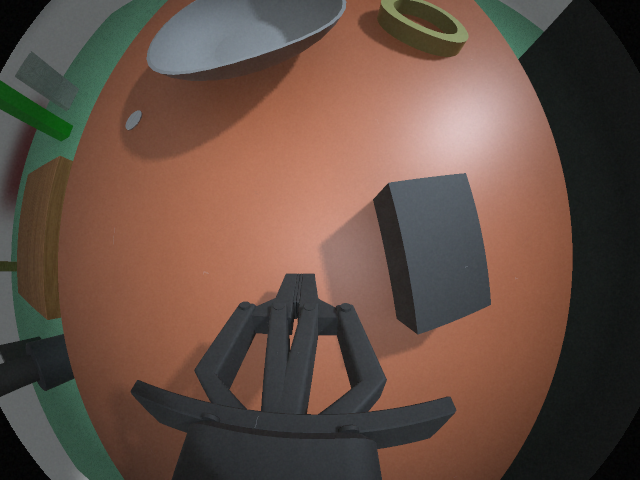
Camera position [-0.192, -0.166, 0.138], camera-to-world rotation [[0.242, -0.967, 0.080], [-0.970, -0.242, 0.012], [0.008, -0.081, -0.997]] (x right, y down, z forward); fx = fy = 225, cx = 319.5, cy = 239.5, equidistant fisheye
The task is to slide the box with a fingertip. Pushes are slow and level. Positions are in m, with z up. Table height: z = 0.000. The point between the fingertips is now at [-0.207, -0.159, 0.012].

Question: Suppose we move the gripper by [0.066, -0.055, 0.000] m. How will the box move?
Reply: It slides, and turns clockwise by about 35° (seen from above).

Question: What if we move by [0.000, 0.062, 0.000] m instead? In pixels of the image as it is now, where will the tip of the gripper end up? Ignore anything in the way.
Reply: [203, 253]
